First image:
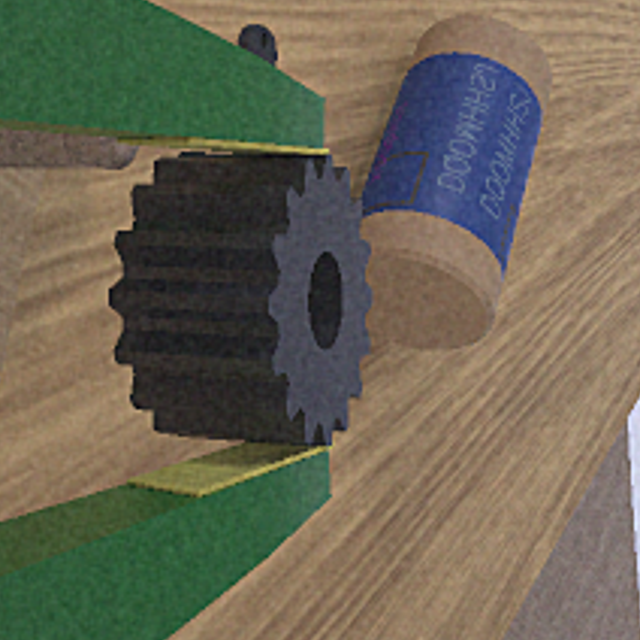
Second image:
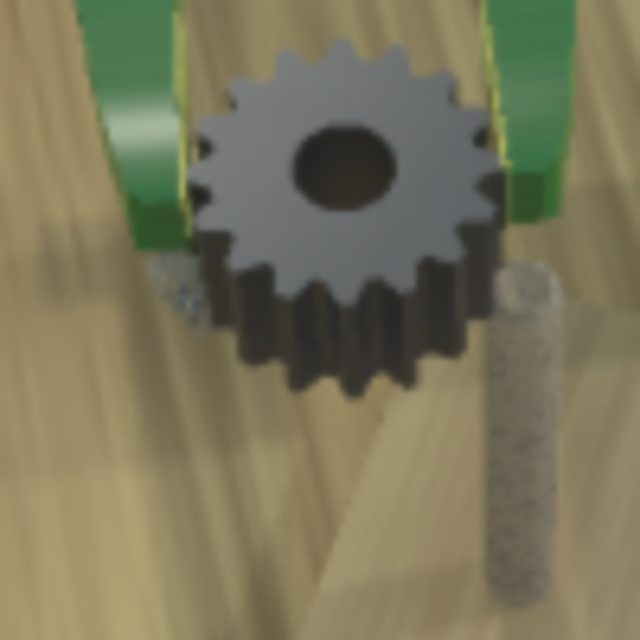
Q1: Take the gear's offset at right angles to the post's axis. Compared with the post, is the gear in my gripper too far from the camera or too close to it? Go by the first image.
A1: It's too far from the camera.

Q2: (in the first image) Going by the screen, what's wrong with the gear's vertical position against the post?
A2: It's low

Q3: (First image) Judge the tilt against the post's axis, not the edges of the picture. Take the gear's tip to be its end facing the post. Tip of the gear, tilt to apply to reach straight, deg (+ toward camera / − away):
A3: -4°

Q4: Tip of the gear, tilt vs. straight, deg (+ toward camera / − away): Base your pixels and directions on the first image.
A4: 4°
